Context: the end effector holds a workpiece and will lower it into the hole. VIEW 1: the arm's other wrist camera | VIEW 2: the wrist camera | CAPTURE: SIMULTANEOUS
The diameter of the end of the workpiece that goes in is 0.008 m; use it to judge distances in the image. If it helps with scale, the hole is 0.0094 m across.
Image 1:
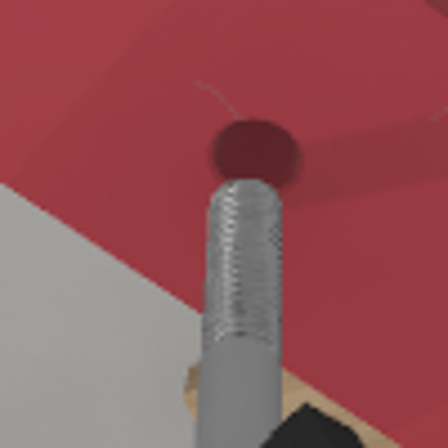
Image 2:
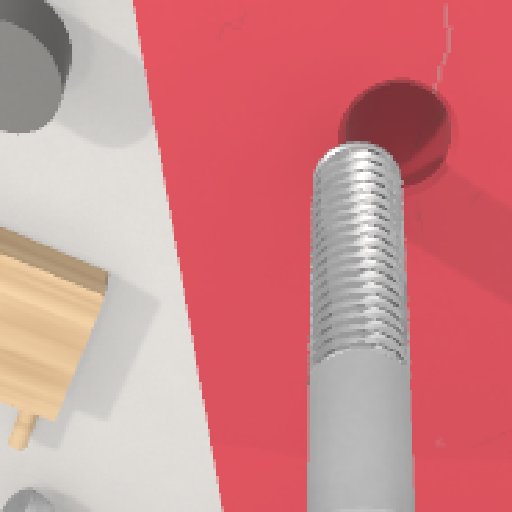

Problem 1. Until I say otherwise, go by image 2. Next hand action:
Tilt the workpiece's rear end 7° towards the camera, pivoting on its tip. Move the workpiece 3.7 mm right and 1.6 mm towards the camera. Then guide it straight in.
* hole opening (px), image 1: (256,159)
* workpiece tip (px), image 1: (246,205)
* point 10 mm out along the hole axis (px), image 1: (244,214)
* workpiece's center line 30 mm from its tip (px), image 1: (238,421)
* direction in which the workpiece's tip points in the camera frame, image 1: [-0.02, -0.47, 0.88]
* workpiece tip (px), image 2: (356,179)
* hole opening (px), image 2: (398,141)
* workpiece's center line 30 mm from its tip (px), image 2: (360,451)
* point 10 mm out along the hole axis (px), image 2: (402,206)
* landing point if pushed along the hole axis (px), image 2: (356,162)
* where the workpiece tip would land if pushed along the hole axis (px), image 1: (249,189)
